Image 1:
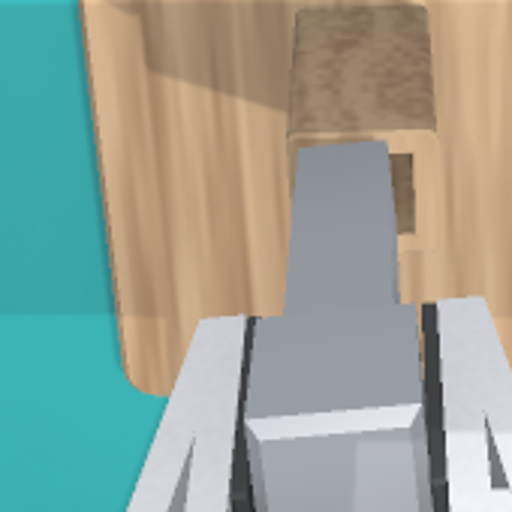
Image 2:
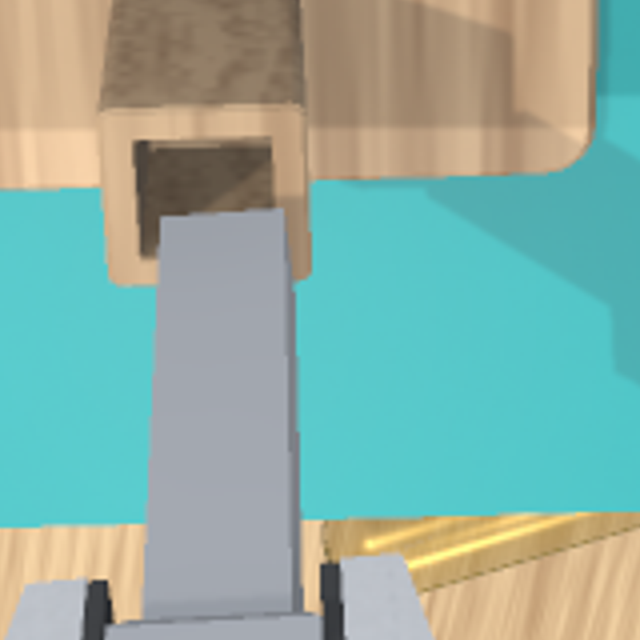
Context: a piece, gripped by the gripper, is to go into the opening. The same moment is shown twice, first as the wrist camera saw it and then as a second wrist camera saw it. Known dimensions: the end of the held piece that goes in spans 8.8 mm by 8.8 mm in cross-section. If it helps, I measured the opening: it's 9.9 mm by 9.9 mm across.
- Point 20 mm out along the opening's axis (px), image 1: (364, 343)
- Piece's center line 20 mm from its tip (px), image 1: (345, 292)

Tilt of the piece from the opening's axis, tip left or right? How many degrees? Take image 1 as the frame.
0 degrees
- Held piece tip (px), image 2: (228, 256)

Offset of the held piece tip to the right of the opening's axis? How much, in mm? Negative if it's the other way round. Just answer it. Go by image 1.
-1.7

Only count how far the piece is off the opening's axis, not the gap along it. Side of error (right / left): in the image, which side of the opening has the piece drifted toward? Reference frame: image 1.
Left

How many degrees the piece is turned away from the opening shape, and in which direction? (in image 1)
4° counterclockwise

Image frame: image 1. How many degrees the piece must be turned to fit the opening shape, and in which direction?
4° clockwise
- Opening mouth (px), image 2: (205, 199)
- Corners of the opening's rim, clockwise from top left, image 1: (312, 156), (412, 153), (414, 234), (317, 237)

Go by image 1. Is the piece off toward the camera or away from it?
toward
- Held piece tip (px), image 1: (347, 185)
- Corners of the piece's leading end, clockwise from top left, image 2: (160, 217), (283, 208), (295, 294), (175, 302)
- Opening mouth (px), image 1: (364, 196)
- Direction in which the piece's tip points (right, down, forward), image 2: [0.02, -0.55, 0.83]
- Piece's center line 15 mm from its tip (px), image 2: (227, 426)
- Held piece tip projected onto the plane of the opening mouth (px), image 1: (347, 169)
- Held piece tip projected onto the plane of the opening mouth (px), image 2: (228, 237)
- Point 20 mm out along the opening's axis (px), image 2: (200, 373)

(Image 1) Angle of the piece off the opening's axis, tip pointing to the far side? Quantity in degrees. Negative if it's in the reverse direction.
12

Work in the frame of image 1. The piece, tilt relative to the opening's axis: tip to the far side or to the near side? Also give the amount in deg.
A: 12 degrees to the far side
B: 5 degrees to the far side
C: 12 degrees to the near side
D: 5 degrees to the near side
A
